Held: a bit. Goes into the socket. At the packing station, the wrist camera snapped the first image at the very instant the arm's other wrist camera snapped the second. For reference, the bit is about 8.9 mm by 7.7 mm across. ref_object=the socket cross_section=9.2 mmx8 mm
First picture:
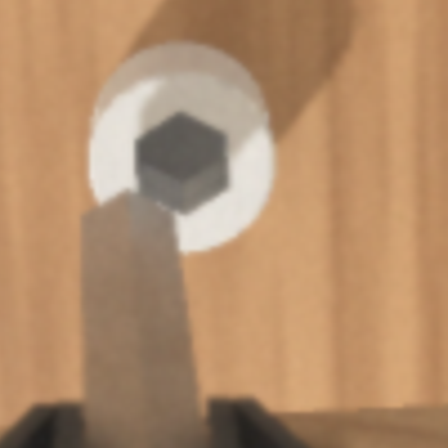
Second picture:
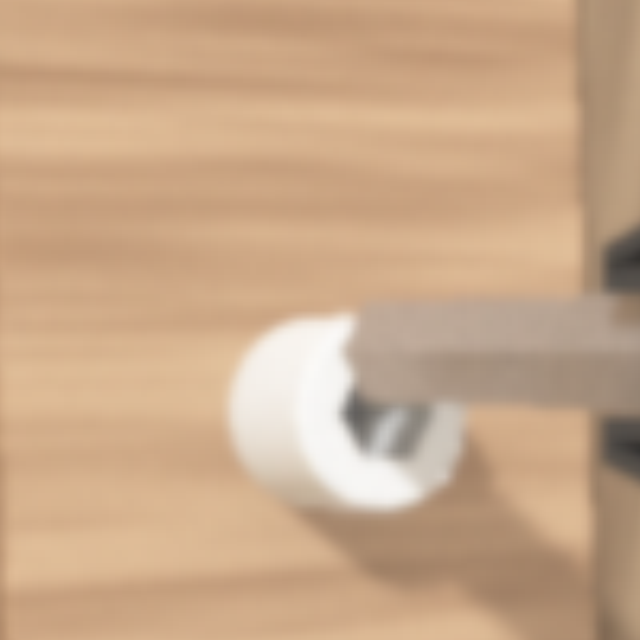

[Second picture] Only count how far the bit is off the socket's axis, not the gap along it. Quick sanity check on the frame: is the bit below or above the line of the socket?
Above
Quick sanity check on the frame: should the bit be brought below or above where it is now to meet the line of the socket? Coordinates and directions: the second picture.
Below
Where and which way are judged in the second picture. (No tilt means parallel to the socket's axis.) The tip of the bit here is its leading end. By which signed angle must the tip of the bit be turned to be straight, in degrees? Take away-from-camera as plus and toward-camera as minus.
-3.4°
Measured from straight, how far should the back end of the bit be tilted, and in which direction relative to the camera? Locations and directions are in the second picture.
3.4°, away from the camera
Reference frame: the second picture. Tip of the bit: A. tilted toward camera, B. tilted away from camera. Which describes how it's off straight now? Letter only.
B
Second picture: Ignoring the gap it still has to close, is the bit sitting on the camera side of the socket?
Yes
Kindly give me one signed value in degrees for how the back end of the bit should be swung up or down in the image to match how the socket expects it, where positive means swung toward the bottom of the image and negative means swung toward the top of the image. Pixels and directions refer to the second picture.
-1.8°
